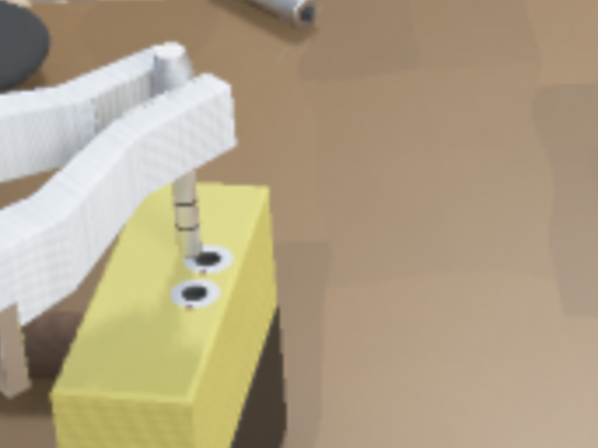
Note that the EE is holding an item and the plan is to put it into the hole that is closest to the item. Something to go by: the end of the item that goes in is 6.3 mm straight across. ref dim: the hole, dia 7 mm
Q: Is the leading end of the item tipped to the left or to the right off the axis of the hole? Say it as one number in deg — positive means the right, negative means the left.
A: 0
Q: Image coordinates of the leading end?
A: (190, 253)
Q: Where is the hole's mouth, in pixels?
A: (208, 259)
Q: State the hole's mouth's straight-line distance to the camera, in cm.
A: 63.3 cm
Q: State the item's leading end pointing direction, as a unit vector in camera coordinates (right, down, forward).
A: [0.07, 0.83, 0.56]
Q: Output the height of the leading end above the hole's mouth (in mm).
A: 0.2
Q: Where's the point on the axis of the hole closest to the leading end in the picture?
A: (208, 258)
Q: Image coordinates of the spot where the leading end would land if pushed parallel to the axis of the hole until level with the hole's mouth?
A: (190, 254)
